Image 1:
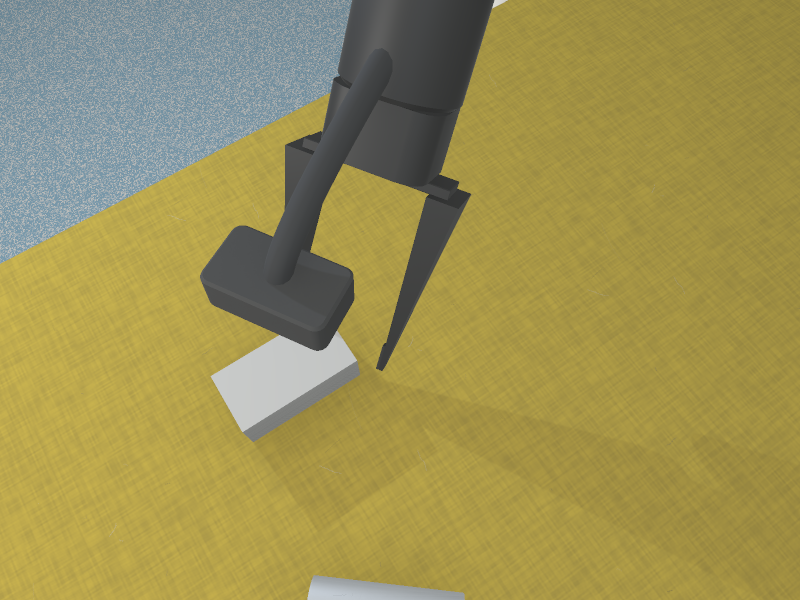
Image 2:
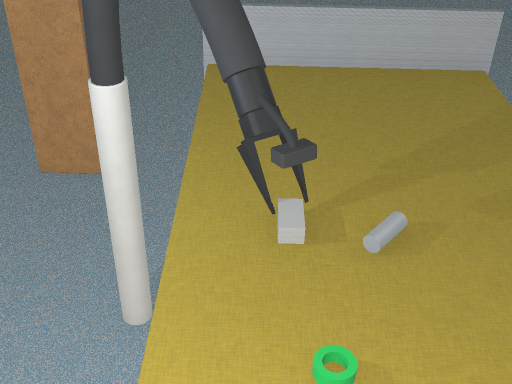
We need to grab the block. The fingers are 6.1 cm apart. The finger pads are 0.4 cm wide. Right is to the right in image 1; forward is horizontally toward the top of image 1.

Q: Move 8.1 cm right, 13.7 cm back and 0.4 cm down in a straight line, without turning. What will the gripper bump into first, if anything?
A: The block
